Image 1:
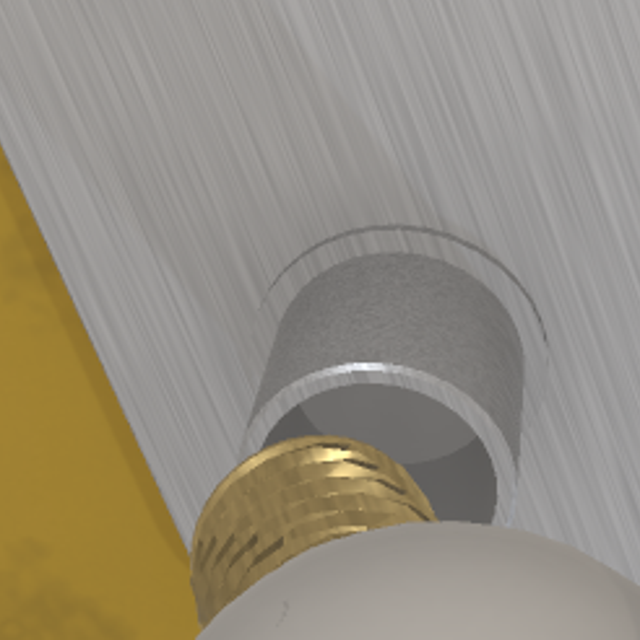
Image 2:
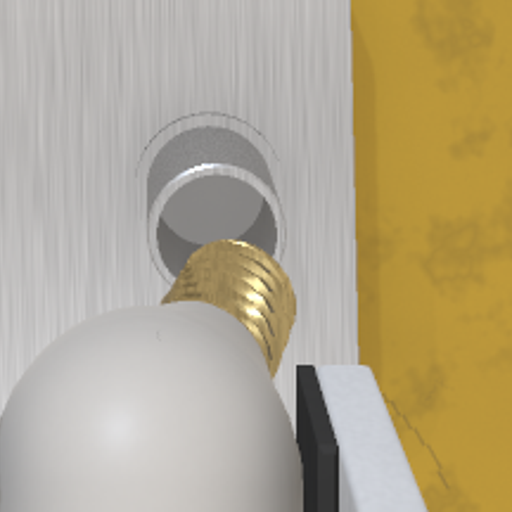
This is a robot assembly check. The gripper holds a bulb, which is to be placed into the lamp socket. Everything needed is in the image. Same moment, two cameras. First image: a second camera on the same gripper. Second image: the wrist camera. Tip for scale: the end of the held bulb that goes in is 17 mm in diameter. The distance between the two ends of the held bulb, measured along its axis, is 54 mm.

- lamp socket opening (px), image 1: [375, 489]
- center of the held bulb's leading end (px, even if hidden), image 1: [309, 545]
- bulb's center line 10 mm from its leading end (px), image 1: [337, 614]
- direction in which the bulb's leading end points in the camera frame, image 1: [-0.27, -0.15, 0.95]
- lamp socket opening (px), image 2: [216, 234]
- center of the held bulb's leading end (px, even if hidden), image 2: [238, 294]
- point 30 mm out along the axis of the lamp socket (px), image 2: [234, 341]
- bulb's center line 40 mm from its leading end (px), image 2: [134, 501]
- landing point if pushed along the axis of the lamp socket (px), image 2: [232, 259]
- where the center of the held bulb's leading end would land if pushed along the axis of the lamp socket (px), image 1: [330, 455]
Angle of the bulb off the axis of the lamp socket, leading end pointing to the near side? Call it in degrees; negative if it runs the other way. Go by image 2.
+1
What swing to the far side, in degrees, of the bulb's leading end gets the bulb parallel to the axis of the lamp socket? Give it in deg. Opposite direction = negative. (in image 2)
+1
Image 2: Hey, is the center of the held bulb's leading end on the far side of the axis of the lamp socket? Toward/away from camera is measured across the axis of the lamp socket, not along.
yes
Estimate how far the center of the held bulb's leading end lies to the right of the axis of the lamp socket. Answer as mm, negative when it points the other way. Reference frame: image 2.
+1.6
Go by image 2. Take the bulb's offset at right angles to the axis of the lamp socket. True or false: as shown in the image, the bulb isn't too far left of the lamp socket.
True
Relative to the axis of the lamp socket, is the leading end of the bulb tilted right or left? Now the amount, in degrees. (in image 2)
right, 21 degrees
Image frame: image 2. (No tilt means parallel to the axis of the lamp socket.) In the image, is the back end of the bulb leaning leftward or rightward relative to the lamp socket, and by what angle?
Leftward, 21°
